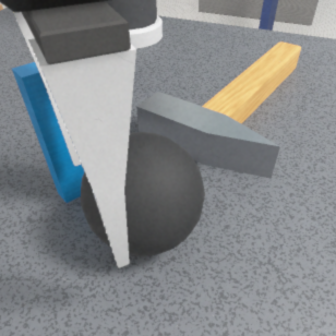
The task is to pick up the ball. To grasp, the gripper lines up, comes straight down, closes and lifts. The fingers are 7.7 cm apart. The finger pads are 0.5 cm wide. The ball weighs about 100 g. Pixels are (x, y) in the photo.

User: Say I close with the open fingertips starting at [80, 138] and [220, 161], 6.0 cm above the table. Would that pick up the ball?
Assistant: No.
